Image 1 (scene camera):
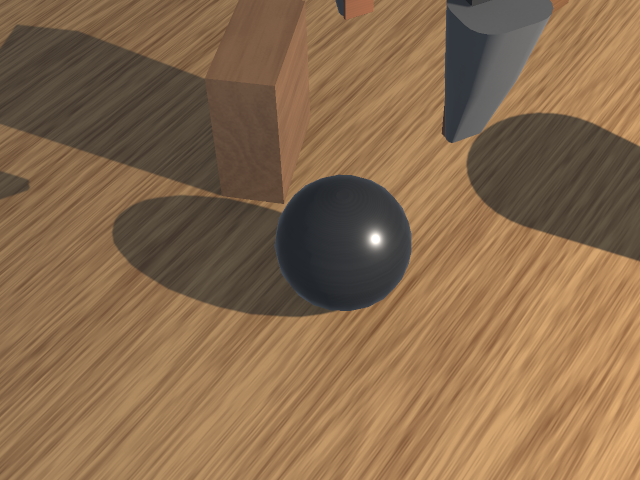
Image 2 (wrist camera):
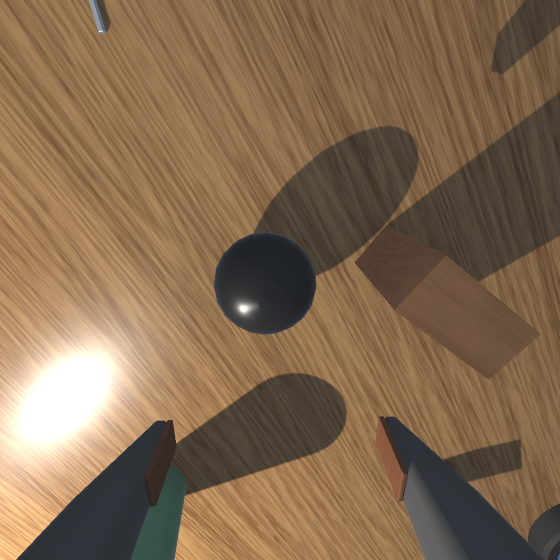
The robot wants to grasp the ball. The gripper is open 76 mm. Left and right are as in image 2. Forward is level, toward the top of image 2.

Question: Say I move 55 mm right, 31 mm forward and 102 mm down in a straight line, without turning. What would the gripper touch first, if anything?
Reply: The tall block
